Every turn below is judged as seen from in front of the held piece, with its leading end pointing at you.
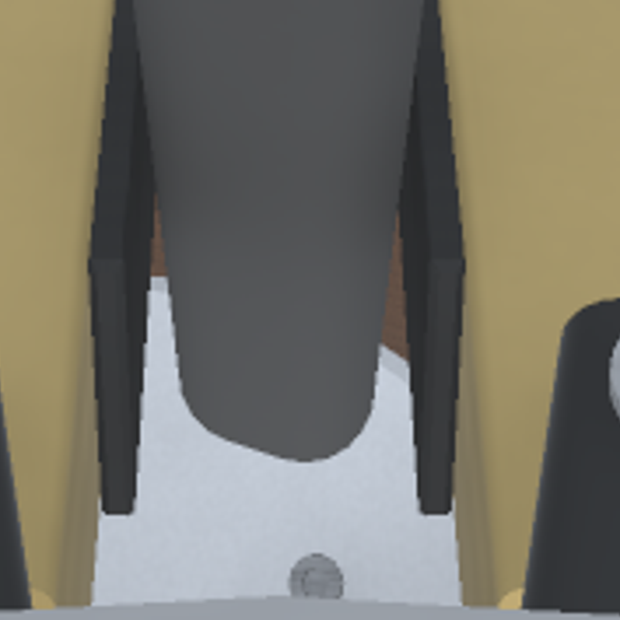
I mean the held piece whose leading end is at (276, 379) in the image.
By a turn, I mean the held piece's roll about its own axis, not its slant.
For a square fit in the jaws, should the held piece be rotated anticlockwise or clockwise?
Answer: clockwise

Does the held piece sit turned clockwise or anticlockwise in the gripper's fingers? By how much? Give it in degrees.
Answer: anticlockwise, 18 degrees
